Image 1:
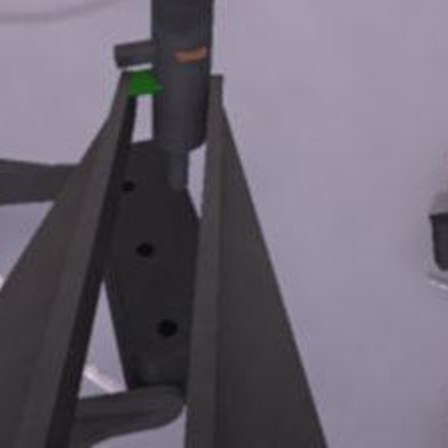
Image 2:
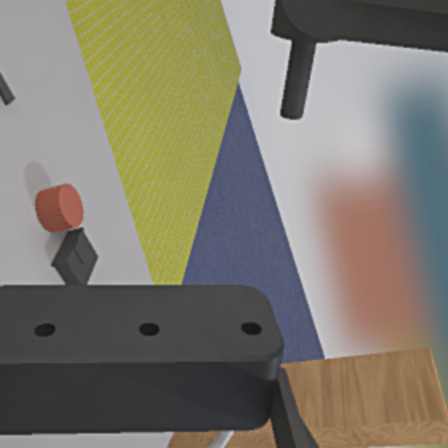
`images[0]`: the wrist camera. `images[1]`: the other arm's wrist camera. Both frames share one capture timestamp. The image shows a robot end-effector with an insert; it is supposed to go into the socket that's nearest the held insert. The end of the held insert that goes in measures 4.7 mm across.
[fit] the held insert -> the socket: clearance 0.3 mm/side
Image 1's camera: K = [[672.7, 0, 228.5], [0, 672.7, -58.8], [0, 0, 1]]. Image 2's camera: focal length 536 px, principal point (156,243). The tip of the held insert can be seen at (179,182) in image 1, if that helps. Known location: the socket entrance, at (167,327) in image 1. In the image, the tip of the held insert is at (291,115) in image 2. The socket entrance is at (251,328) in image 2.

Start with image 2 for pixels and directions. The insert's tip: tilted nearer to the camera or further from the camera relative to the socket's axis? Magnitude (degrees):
2.2° further

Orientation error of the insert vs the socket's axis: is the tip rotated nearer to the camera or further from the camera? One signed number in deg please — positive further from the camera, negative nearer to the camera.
2.2
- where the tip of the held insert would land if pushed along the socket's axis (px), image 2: (255,328)
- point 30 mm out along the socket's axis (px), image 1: (172,253)

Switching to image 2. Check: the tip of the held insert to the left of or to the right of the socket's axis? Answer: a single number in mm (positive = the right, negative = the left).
1.0

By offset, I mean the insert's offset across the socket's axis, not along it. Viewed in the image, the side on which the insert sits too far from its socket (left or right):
Right
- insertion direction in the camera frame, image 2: [-0.03, 0.85, 0.52]
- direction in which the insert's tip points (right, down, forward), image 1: [-0.05, 0.89, 0.45]
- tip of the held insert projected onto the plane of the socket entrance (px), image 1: (168,331)
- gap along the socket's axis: 56.0 mm
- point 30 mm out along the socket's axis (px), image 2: (267,227)
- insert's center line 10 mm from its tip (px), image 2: (299,65)
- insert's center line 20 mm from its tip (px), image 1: (180,118)
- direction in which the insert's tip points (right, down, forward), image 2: [-0.03, 0.83, 0.55]

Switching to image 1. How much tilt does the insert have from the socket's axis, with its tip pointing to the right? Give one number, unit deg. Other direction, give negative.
2.1
